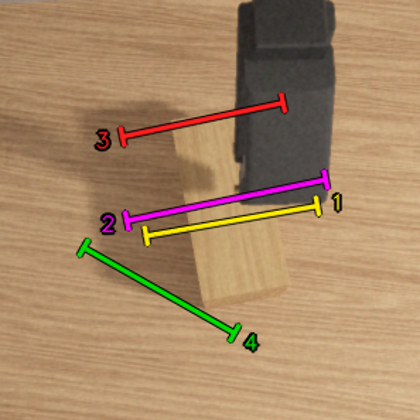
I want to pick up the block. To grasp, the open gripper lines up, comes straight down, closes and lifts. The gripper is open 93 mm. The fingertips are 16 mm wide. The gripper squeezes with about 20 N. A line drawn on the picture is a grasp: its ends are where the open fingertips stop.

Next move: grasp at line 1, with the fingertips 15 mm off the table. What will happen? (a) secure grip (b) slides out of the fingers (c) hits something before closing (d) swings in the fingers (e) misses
a
